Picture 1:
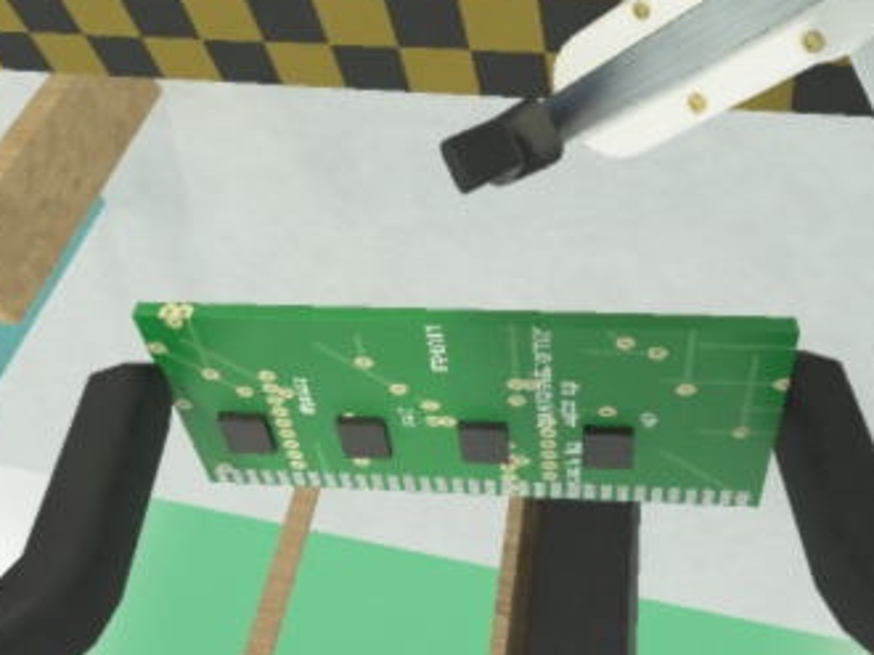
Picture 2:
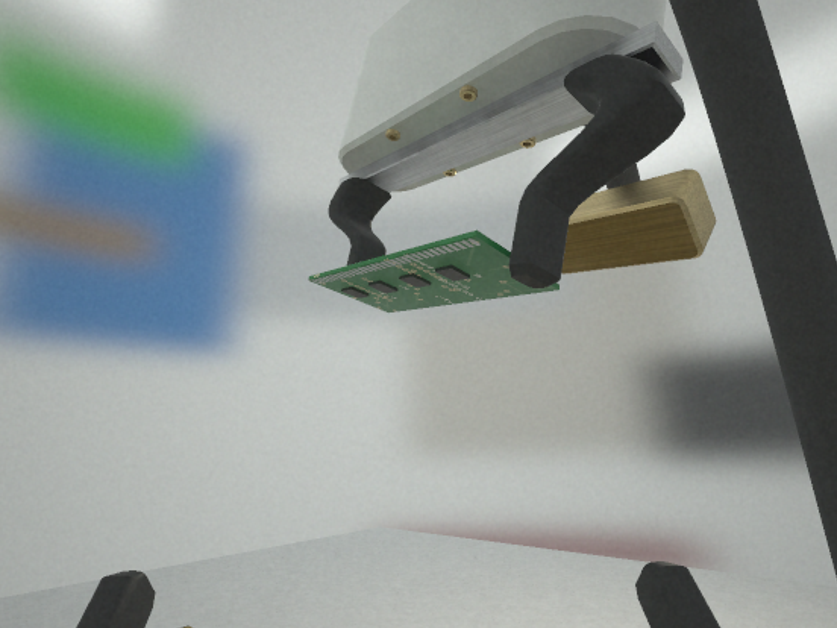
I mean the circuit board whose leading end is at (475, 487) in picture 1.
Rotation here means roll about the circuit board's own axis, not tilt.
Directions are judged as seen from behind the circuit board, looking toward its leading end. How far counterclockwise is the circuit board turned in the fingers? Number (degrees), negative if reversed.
-5

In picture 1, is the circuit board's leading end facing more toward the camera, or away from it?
away
